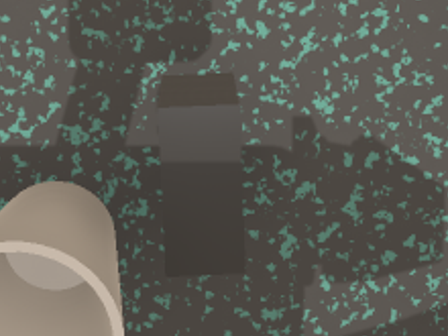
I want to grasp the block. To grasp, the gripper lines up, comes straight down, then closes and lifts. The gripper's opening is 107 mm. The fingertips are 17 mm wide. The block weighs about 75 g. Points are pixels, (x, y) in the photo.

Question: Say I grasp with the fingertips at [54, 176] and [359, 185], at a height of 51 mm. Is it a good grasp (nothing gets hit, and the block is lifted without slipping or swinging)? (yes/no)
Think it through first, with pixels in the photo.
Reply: Way in: clear.
Between the pads: nothing. They close 5 mm short of it.
Answer: no
